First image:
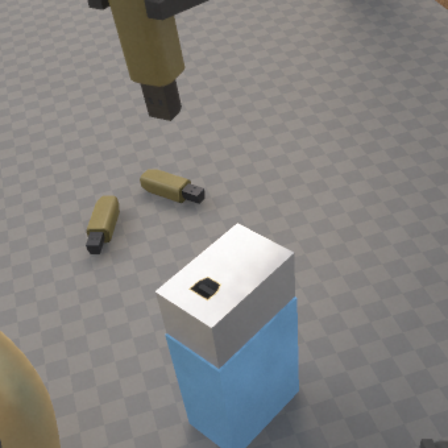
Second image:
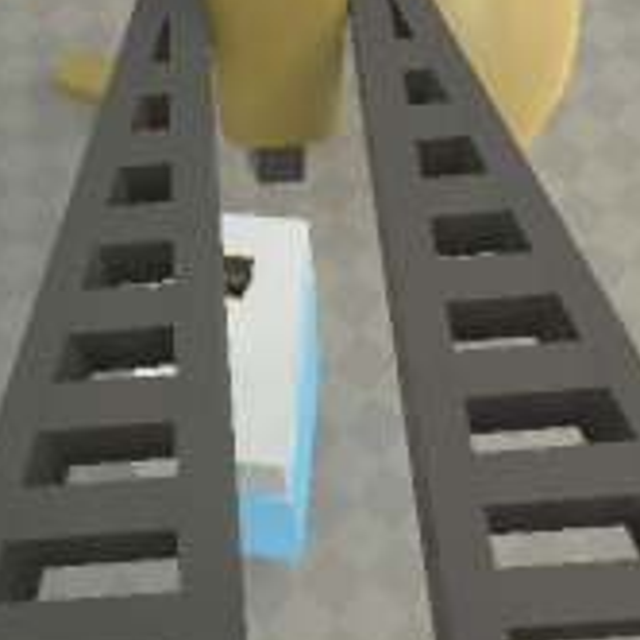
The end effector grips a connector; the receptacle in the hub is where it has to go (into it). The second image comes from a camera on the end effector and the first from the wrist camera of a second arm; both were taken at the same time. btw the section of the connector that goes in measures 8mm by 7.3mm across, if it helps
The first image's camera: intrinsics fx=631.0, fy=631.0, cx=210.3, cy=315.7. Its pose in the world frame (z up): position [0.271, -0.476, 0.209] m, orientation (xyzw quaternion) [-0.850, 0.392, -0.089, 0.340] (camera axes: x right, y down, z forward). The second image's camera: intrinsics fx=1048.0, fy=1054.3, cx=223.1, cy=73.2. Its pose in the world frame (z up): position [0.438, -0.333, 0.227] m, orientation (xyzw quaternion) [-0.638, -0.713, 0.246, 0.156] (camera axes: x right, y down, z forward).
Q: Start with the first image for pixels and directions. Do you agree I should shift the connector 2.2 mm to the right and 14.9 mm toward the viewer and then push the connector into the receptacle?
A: Not yet. Tilt the connector's upper end 3° to the right, pivoting on its tip. Twist it 11° clockwise, as seen from its upper end. Then make that move, and slide it straight in.
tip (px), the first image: [167, 112]
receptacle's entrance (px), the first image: [206, 287]
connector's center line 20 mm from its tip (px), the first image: [151, 46]
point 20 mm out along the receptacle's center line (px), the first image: [198, 245]
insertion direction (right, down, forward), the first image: [0.12, 0.65, 0.75]
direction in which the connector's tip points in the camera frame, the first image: [0.16, 0.64, 0.75]
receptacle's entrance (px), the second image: [227, 276]
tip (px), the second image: [279, 158]
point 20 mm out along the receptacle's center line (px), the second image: [217, 228]
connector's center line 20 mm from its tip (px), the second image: [277, 66]
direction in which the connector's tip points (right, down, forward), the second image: [0.05, 0.58, 0.82]
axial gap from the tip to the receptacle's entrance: 59.8 mm
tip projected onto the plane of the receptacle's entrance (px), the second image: [295, 324]
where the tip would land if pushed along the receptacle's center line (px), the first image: [194, 259]
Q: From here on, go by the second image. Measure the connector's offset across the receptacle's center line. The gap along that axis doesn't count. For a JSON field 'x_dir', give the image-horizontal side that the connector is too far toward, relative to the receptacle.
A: right
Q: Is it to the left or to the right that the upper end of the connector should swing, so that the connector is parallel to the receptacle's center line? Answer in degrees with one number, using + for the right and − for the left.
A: -2
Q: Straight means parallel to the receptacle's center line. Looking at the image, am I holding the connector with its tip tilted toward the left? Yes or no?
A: Yes
